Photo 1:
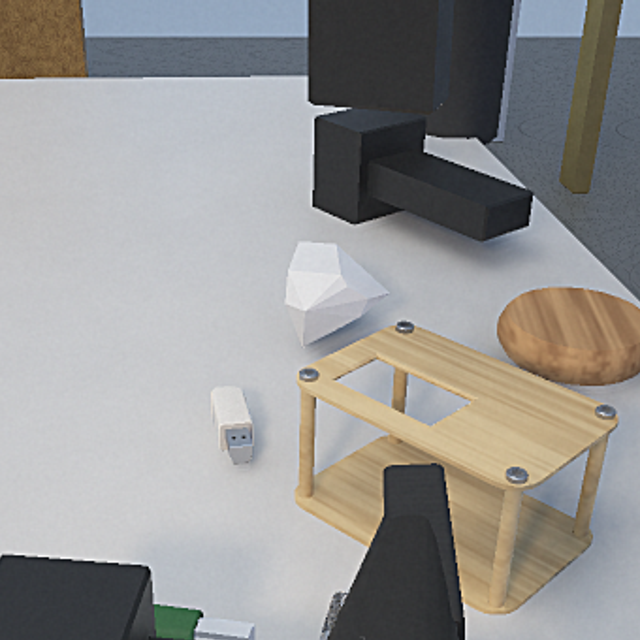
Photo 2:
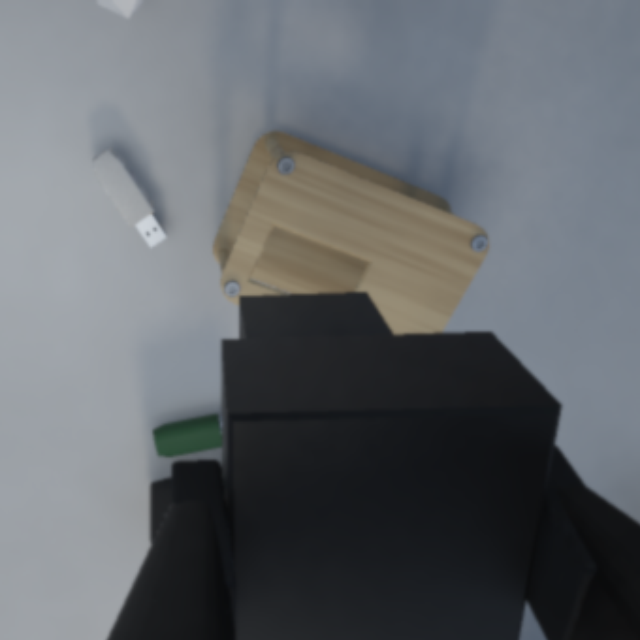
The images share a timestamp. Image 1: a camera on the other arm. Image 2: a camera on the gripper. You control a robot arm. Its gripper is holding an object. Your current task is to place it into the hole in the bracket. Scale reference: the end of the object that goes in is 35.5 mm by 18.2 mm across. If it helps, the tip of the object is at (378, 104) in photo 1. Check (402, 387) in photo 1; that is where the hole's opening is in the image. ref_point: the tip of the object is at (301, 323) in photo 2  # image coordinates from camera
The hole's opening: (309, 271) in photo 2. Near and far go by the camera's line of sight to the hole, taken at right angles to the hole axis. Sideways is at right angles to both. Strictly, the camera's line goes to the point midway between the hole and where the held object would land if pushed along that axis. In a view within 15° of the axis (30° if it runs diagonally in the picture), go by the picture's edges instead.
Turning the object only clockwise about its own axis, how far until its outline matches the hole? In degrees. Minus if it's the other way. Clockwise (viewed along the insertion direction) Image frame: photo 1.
+23
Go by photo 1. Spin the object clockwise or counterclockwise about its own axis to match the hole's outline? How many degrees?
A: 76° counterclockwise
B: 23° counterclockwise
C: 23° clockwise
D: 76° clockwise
C
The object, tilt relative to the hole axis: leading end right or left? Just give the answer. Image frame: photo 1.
right
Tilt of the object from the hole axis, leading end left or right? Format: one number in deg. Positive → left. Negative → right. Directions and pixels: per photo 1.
-2
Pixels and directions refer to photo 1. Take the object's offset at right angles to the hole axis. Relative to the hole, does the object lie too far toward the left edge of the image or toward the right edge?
It lies too far toward the left edge.
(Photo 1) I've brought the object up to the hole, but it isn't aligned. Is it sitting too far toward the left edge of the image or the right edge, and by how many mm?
The left edge, 12.9 mm
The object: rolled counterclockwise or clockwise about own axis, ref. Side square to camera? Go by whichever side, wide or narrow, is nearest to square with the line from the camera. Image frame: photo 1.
clockwise
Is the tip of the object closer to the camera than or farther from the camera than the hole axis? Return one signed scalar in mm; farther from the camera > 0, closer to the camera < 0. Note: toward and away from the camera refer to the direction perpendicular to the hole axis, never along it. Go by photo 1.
+14.8
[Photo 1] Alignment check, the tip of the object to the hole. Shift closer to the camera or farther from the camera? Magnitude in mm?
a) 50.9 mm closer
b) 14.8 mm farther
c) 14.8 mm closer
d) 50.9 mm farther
c
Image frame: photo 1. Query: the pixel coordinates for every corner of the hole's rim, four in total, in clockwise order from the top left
(332, 377), (377, 354), (473, 398), (430, 424)
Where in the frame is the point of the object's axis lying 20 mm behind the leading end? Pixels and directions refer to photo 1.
(380, 27)
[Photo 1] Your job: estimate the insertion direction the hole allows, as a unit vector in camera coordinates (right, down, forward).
[-0.04, 0.83, 0.56]
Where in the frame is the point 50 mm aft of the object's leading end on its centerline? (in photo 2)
(324, 389)
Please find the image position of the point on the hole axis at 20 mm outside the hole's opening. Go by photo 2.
(318, 288)
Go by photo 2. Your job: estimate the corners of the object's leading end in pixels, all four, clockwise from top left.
(243, 298), (361, 294), (358, 347), (243, 351)
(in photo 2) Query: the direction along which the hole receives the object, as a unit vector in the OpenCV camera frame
[0.00, -0.49, 0.87]
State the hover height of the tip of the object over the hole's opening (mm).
81.9 mm
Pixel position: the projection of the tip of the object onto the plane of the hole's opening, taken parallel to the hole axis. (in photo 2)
(266, 244)
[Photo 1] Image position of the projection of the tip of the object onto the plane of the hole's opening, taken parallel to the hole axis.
(363, 362)
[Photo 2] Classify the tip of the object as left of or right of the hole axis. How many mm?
left, 9.6 mm
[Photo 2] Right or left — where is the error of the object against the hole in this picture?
Left
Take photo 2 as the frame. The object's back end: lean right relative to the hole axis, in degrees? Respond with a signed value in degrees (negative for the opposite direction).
-1
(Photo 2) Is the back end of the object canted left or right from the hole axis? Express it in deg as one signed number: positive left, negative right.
+1
